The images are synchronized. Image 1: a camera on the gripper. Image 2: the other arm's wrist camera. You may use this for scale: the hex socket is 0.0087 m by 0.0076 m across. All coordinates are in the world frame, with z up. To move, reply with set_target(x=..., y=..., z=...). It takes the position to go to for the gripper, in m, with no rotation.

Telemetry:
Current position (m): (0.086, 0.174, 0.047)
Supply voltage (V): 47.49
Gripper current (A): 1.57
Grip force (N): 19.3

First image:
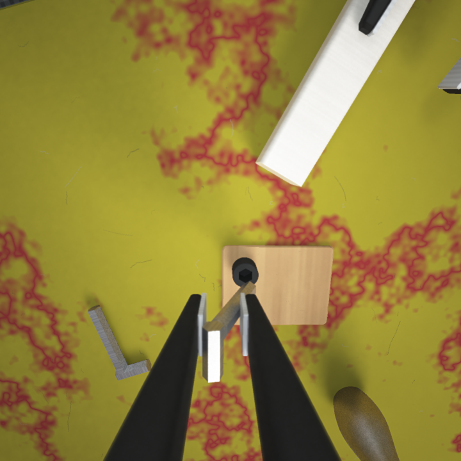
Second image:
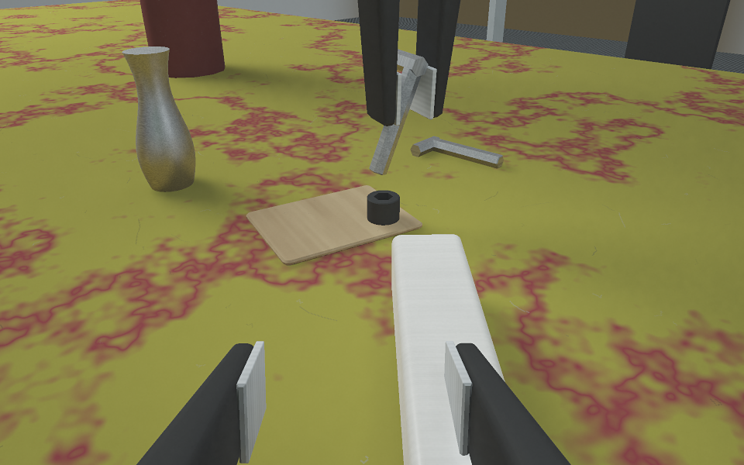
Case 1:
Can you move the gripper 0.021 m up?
set_target(x=0.086, y=0.174, z=0.068)
